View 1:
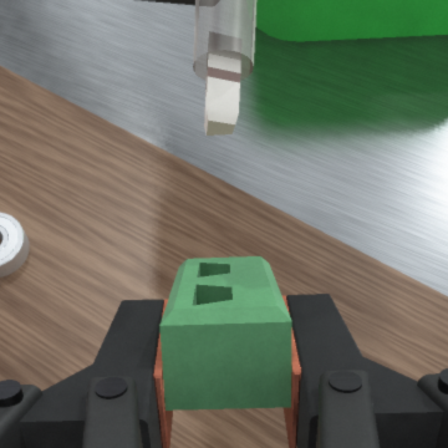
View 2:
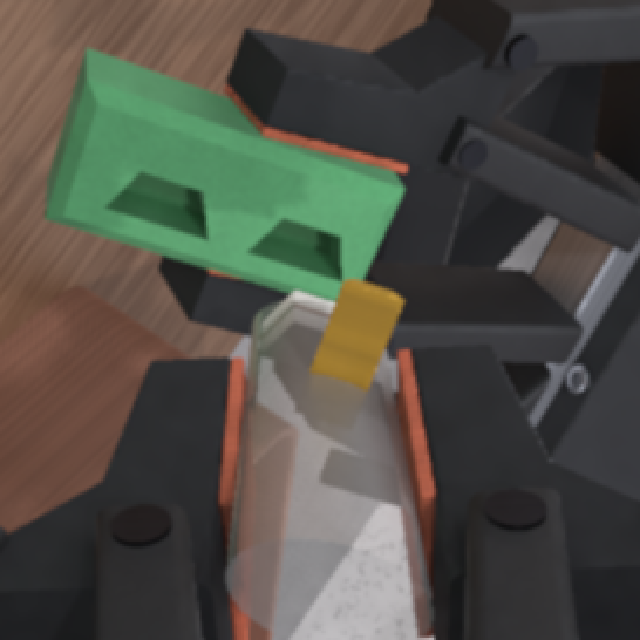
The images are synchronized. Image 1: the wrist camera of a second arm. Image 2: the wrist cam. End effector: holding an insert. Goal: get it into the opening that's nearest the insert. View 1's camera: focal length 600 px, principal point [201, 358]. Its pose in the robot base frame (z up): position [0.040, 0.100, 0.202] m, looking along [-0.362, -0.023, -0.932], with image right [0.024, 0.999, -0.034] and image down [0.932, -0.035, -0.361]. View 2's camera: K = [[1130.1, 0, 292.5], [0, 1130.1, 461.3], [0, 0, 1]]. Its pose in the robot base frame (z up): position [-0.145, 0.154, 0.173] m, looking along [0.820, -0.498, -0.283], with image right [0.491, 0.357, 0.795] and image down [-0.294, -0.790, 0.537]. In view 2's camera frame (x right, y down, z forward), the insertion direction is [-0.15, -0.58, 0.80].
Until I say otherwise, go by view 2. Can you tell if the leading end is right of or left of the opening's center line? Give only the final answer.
left
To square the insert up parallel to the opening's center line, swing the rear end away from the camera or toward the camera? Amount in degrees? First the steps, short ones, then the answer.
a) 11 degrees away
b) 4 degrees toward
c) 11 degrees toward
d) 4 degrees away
Leading end at [318, 315]
50 mm back along its center line: [328, 531]
If it were straight, that would be at [421, 596]
The difference has a component of 84.2 px toward the camera
At about 9.05 px/mm, that's 84.2 / 9.05 = 9.3 mm
Its rear end leans asin(9.3 / 50) = 11° that way, so its leading end points away from the camera
Final answer: a
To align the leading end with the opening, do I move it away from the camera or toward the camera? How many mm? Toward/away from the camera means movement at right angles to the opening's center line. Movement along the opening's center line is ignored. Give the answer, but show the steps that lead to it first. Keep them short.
View 2: leading end at [318, 315], opening at [303, 247]
View 1: leading end at [220, 129], opening at [213, 293]
Let g be the gap along the axis, d the offset away from view 2's camera, and s the offset to the right in view 2
s ≈ -1.2 mm
In view 2 it looks 8.0 mm out along the axis: 0.45 g + 0.9 d + 0.01 s = 8.0
In view 1 it looks 25.6 mm out along the axis: 0.97 g - 0.15 d - 0.18 s = 25.6
Solving: g = 25.6 mm, d = -3.9 mm
Final answer: away, 3.9 mm
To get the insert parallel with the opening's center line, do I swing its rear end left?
no
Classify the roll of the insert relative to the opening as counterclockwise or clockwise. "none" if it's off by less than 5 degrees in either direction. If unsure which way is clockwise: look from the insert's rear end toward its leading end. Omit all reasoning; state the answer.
none
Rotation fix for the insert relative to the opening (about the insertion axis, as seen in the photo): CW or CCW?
CW
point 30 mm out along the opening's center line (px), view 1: [206, 96]
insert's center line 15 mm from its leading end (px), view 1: [224, 26]
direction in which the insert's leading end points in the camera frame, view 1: [-0.04, 0.99, 0.15]
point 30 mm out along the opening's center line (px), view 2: [344, 355]
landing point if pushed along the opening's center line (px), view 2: [286, 227]
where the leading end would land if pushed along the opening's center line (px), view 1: [224, 288]
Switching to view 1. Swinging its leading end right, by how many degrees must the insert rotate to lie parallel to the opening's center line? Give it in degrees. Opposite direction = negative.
4
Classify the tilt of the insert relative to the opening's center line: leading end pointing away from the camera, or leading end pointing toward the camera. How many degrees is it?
toward, 11 degrees
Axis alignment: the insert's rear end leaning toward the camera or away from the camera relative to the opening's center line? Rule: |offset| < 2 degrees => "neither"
away
